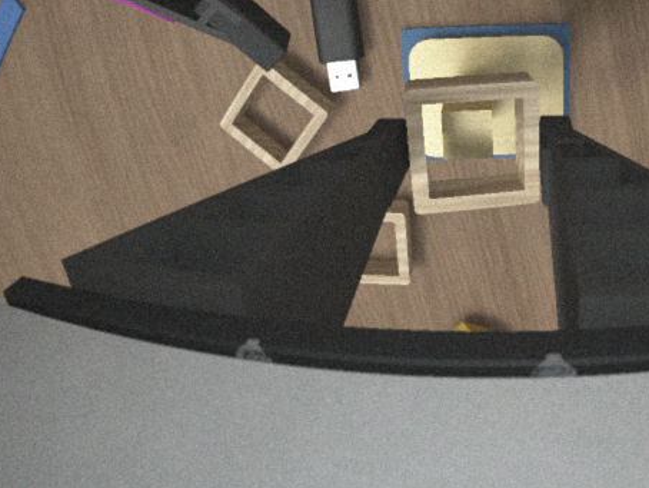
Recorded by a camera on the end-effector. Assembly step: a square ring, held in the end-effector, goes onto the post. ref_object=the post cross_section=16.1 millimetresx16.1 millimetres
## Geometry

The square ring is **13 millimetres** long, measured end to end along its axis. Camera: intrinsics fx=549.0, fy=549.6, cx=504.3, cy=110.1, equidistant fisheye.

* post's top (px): [467, 135]
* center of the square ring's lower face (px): [469, 135]
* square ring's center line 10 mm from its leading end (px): [474, 146]
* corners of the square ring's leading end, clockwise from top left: [403, 79], [528, 71], [530, 185], [413, 196]
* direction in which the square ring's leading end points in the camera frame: [-0.18, -0.27, 0.95]
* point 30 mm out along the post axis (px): [464, 171]
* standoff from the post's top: 12 mm
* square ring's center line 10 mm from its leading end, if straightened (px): [469, 146]
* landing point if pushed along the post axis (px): [470, 123]
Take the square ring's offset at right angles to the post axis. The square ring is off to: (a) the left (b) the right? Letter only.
b
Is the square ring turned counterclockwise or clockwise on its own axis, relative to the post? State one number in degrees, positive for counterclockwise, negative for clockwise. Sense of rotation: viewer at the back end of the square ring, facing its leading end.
0
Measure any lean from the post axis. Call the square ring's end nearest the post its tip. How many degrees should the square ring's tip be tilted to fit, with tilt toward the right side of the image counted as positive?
8°
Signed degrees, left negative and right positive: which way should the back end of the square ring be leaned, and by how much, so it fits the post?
-8°
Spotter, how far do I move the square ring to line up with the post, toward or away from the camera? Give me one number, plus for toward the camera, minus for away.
-4 mm
